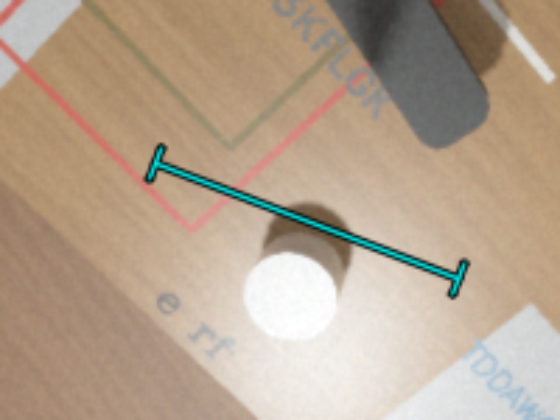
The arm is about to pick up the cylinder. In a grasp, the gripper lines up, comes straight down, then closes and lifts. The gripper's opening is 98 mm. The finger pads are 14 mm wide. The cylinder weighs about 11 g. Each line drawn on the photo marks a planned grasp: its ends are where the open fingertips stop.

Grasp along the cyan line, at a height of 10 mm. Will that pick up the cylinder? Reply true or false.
false
